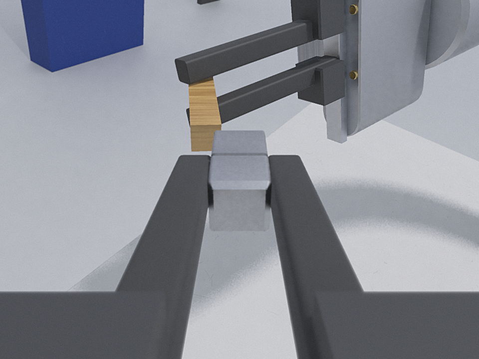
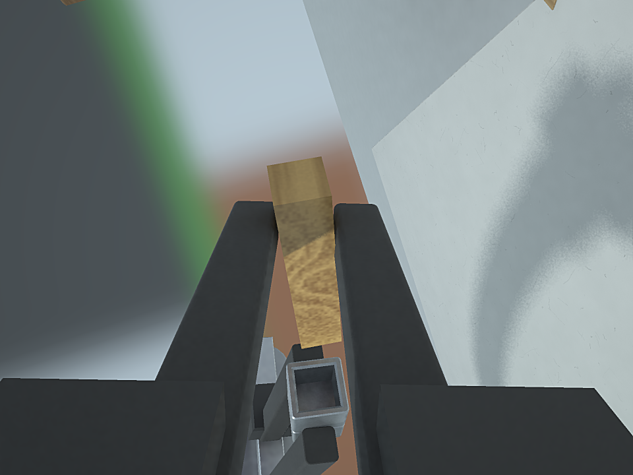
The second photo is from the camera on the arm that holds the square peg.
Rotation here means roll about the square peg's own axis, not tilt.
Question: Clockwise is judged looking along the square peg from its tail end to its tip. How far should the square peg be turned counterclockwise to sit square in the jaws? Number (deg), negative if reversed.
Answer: -10
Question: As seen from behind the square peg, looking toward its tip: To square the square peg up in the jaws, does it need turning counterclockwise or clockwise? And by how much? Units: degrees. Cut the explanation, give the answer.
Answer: clockwise, 10 deg
